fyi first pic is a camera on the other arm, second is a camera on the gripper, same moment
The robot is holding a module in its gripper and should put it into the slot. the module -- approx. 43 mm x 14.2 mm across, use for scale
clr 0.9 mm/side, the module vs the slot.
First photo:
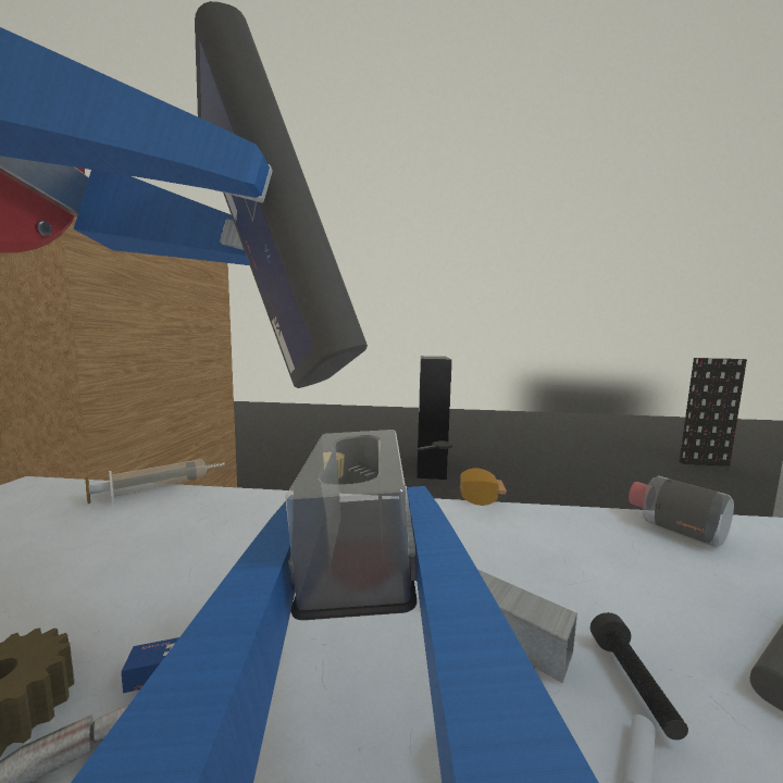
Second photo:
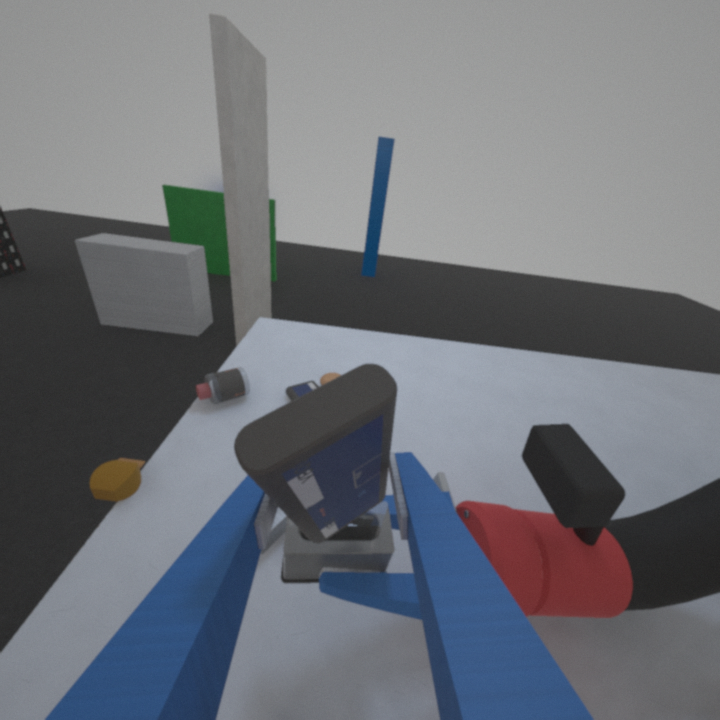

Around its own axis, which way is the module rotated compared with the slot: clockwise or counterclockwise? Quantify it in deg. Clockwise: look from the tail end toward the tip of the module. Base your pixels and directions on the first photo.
Counterclockwise, 28.9°

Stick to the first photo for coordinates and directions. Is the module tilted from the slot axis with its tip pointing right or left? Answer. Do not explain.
Right

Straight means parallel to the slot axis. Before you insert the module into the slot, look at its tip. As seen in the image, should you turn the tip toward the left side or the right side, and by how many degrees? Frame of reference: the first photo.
The left side, 15.7 degrees

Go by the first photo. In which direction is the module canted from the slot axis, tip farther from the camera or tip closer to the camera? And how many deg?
Closer, 12.9°

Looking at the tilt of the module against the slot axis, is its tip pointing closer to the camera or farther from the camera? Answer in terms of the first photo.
Closer

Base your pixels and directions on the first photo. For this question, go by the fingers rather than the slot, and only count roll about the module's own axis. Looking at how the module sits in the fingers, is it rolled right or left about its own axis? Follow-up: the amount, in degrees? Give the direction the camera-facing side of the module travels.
Right, 28.9°
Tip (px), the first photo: (327, 371)
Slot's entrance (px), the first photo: (353, 454)
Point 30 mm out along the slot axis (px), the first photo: (346, 361)
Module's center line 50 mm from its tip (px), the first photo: (272, 222)
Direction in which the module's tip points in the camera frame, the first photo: [0.35, 0.94, -0.03]
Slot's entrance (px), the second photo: (339, 525)
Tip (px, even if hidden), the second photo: (346, 508)
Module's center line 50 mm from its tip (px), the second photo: (337, 475)
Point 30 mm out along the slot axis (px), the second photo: (345, 494)
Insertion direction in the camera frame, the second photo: [-0.13, 0.81, 0.57]
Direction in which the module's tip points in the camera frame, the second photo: [0.03, 0.60, 0.80]
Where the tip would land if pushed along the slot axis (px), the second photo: (340, 536)
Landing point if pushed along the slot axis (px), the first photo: (334, 456)

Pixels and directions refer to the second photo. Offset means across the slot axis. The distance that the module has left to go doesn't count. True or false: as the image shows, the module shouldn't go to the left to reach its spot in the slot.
False

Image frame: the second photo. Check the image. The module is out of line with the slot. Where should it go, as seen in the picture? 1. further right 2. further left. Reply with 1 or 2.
2
